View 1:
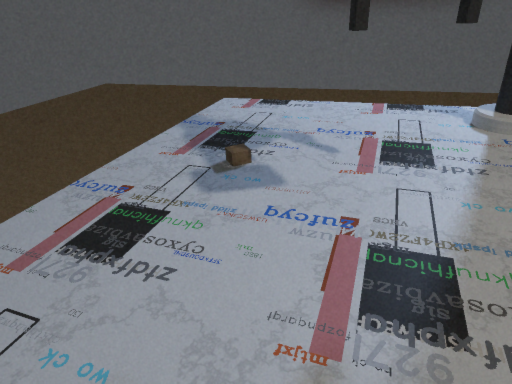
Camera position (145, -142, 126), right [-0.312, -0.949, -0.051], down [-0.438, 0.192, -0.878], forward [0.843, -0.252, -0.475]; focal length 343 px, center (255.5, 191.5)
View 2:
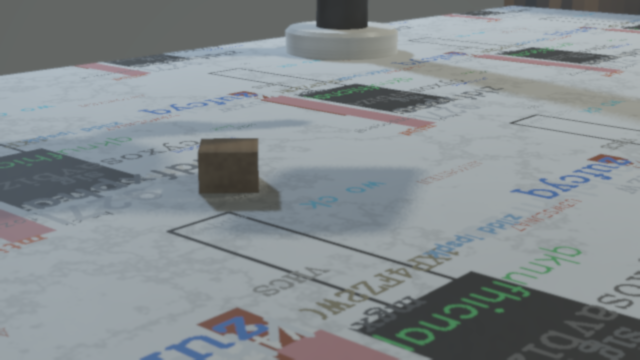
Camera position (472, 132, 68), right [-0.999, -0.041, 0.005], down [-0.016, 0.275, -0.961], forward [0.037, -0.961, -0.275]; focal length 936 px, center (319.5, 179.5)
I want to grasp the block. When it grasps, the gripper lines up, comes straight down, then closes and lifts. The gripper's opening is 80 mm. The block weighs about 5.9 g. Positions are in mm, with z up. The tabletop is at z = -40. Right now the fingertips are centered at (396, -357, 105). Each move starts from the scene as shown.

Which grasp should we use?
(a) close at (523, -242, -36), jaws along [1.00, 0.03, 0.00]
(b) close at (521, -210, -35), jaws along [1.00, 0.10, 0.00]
(a)

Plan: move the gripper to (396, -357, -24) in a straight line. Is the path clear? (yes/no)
yes

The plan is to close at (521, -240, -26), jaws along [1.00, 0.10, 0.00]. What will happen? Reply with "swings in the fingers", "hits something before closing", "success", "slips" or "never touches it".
success

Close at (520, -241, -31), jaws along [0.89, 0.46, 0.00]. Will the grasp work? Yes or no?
Yes

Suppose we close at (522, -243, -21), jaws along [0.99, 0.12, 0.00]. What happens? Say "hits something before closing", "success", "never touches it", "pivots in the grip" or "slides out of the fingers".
never touches it

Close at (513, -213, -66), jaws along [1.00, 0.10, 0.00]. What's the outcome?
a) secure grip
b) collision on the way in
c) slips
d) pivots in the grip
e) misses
b
